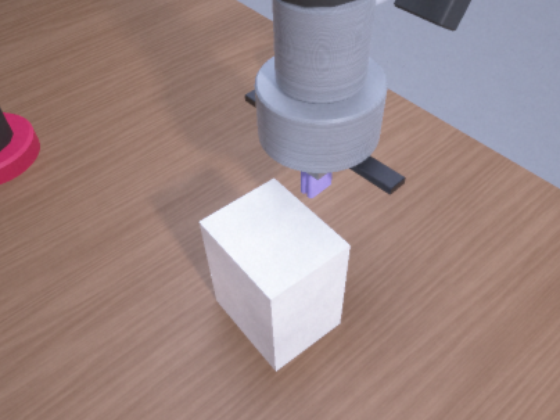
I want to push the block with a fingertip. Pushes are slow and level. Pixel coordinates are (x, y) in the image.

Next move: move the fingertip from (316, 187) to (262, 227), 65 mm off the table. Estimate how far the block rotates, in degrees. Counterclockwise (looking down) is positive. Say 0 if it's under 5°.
27
